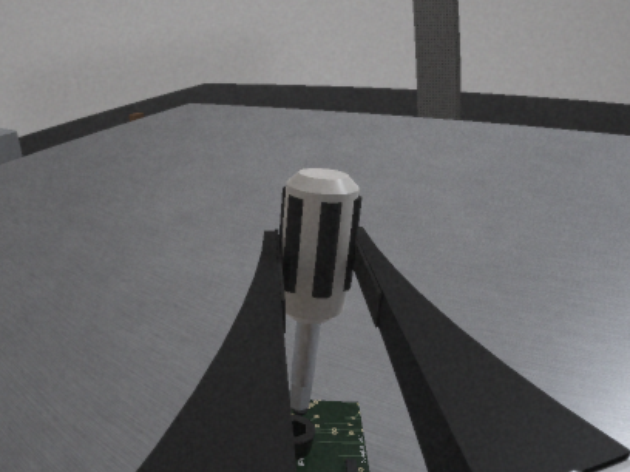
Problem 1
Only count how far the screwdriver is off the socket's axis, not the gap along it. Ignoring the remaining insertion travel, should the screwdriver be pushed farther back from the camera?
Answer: No.

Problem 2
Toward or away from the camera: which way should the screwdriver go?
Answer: Toward the camera

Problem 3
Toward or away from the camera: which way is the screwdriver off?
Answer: Away from the camera

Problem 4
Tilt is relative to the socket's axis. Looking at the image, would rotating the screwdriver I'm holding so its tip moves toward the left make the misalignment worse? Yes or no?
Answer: No

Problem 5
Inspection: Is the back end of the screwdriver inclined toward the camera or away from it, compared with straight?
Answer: The back end is inclined 6° away from the camera.
